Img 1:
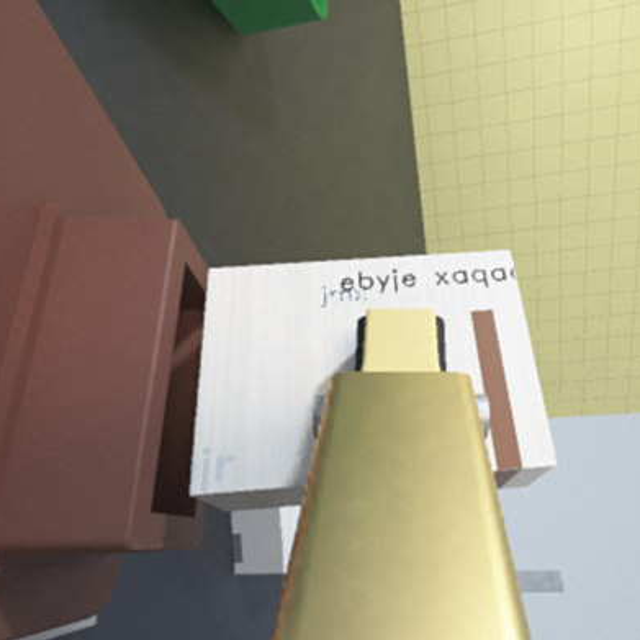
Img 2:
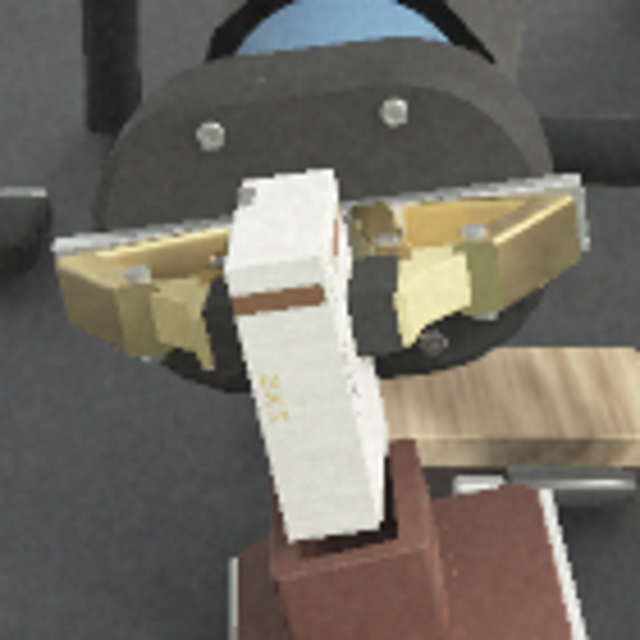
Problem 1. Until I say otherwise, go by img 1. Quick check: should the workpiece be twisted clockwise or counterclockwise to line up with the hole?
counterclockwise
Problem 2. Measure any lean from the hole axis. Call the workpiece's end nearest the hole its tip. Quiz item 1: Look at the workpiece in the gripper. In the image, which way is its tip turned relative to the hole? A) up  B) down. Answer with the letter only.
B
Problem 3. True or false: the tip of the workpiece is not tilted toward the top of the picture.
True
